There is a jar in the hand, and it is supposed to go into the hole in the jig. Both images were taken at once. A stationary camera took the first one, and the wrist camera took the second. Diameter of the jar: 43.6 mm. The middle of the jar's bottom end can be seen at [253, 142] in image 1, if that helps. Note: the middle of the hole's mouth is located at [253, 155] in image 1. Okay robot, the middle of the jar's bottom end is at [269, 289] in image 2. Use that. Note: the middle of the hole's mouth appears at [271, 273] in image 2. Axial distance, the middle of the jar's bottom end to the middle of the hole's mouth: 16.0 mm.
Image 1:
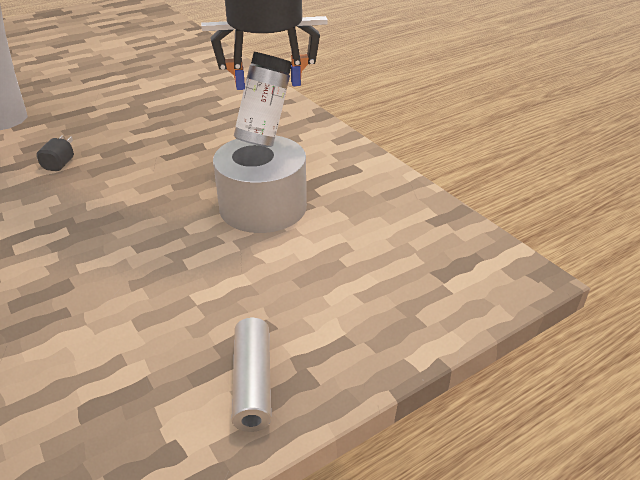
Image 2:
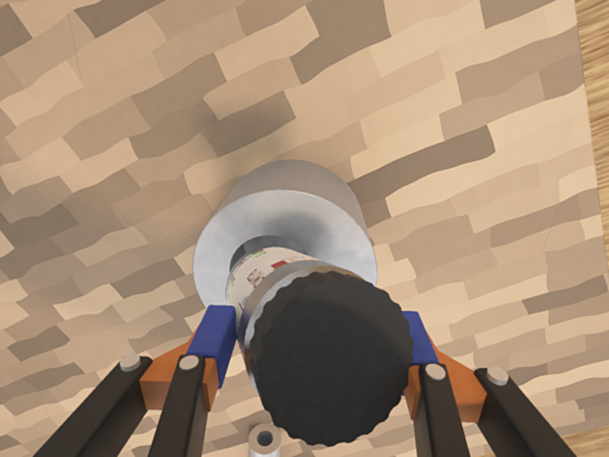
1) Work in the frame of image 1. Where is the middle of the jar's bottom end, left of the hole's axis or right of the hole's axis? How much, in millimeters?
1 mm right
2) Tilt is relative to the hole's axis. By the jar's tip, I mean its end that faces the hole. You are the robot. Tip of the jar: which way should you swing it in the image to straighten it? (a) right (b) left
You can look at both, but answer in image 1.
a
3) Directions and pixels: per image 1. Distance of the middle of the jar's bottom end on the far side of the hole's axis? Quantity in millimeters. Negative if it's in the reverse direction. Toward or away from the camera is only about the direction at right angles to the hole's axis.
1
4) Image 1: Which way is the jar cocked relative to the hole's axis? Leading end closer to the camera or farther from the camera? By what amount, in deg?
23° closer
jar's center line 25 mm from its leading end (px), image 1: [258, 119]
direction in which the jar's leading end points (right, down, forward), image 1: [-0.25, 0.94, 0.22]
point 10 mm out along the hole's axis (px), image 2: [269, 283]
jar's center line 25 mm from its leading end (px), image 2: [281, 300]
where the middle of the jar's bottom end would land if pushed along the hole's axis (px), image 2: [273, 272]
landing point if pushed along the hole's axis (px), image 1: [254, 155]
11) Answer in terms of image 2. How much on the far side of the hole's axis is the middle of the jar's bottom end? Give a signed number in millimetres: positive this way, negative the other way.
-1
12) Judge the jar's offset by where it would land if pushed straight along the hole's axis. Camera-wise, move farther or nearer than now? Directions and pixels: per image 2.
Farther
